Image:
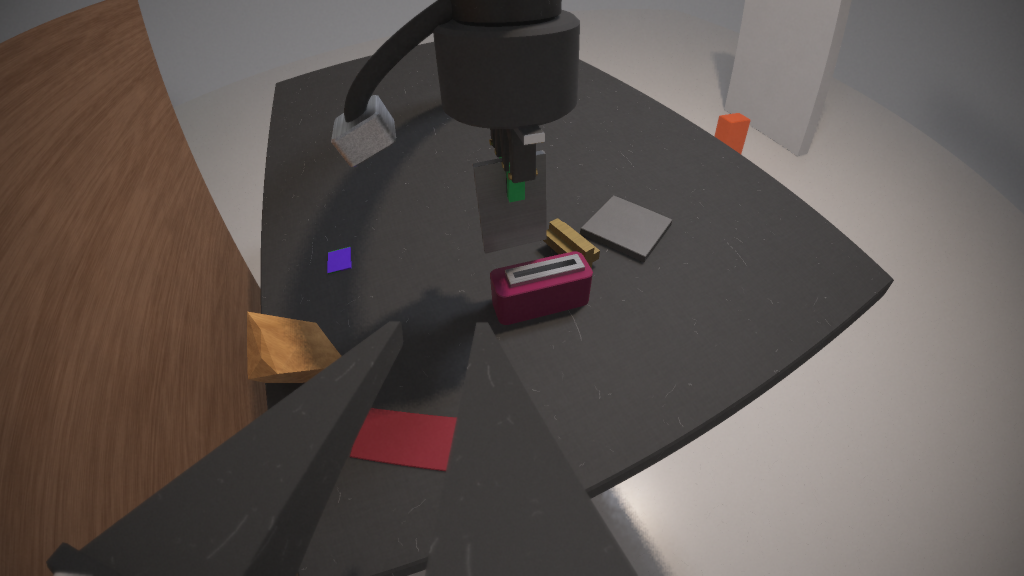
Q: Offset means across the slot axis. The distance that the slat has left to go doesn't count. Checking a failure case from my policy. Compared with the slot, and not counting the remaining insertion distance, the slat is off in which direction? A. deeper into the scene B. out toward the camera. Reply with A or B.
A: A
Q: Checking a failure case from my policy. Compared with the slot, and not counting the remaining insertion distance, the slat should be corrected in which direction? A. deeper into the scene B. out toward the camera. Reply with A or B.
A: B
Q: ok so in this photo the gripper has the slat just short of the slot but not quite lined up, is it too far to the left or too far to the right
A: too far to the left
